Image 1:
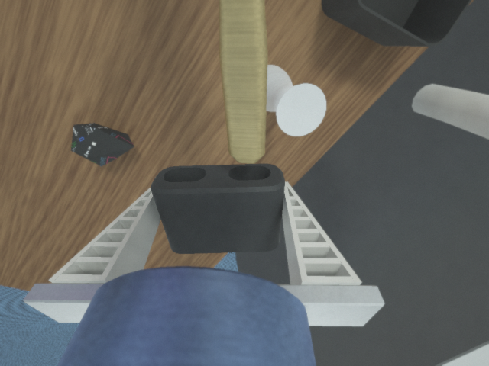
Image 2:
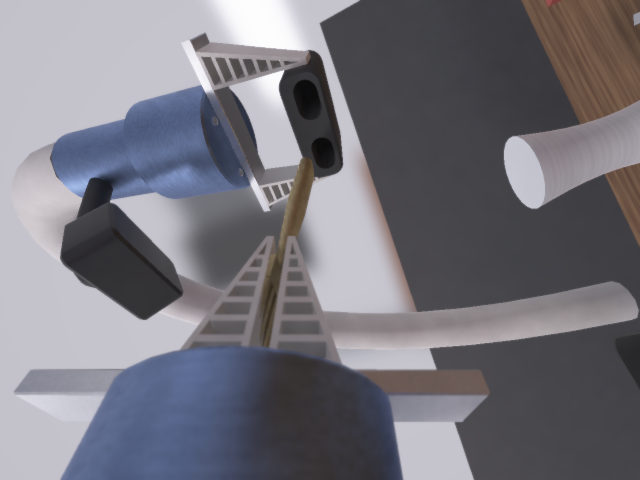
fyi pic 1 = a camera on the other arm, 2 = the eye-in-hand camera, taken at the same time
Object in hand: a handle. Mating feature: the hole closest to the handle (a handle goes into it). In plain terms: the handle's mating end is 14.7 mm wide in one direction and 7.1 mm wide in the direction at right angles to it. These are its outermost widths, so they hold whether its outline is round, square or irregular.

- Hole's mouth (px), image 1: (249, 172)
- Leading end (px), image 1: (247, 160)
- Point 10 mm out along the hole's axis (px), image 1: (249, 154)
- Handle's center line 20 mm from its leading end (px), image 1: (245, 114)
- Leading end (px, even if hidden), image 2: (308, 165)
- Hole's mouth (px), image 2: (323, 153)
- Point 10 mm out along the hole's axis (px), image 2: (323, 162)
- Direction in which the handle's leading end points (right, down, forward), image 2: [0.11, -0.70, 0.71]
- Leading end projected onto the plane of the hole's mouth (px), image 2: (309, 155)
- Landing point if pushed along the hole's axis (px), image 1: (247, 183)

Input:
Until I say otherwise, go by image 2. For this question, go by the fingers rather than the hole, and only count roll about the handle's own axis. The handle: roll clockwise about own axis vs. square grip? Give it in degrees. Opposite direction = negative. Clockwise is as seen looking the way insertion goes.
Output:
-6

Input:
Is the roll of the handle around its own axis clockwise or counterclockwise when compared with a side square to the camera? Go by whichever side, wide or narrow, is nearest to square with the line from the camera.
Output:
Counterclockwise

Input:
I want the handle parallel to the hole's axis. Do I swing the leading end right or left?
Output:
Left

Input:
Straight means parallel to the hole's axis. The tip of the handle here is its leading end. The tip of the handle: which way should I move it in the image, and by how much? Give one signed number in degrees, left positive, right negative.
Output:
6°

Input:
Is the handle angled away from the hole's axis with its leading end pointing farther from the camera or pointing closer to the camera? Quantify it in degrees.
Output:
1° closer

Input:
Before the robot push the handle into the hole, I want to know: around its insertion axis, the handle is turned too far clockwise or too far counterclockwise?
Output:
Too far clockwise

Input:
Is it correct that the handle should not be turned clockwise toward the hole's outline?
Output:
Yes

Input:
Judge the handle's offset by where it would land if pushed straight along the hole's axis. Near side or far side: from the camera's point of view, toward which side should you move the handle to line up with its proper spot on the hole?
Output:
Near side

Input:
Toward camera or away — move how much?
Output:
2 mm toward the camera.
